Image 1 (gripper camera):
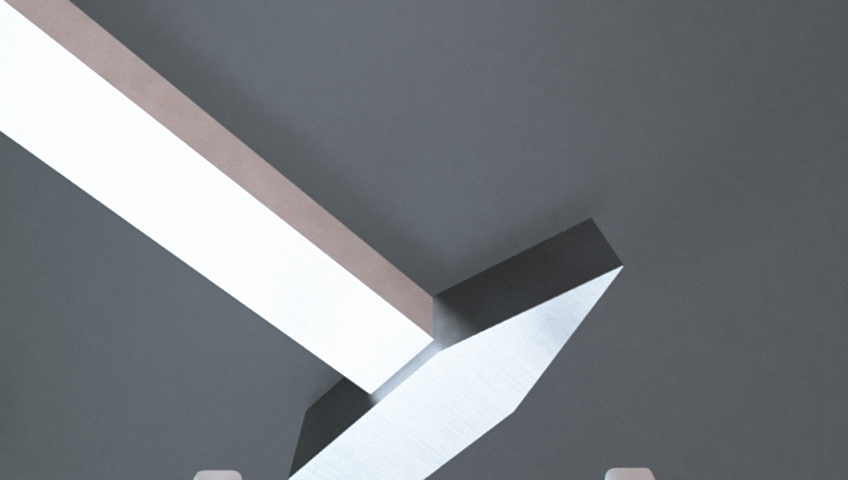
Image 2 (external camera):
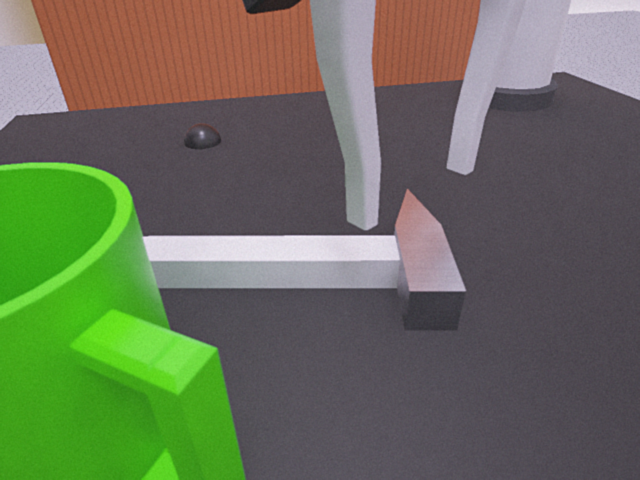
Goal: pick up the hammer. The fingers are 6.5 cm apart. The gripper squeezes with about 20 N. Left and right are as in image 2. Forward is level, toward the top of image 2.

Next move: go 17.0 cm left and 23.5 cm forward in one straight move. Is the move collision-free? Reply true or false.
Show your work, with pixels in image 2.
Path of the gripper's tip: (415, 192) to (181, 72)
Height above the table: 4.9 cm to 4.9 cm
Nothing is in the way.
Answer: true
